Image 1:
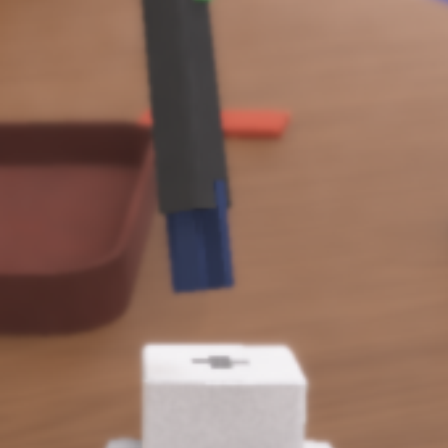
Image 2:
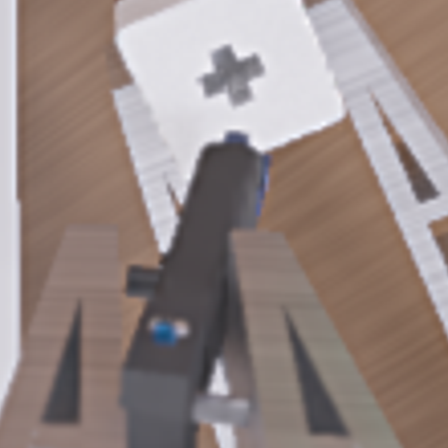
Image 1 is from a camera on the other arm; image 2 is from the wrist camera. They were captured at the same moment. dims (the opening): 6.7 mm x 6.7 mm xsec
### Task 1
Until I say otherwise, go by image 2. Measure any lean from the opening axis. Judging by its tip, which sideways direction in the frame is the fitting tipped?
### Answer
Right
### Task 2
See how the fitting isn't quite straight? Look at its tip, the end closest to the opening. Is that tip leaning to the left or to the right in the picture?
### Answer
Right
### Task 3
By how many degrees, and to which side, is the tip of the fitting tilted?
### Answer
8° to the right
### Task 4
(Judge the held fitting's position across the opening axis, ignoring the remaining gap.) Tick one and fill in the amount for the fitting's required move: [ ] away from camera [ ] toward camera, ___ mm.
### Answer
Toward camera, 5.3 mm
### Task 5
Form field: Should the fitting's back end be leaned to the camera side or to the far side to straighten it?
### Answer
The back end should be leaned 8° to the far side.
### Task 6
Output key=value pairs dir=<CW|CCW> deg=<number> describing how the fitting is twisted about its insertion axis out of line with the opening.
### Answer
dir=CW deg=27
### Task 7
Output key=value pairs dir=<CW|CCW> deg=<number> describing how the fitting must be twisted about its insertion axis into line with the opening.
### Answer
dir=CCW deg=27
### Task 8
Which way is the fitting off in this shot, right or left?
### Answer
It's off to the left.
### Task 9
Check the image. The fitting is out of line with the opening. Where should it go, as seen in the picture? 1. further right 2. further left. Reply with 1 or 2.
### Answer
1
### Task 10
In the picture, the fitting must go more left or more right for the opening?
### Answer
More right
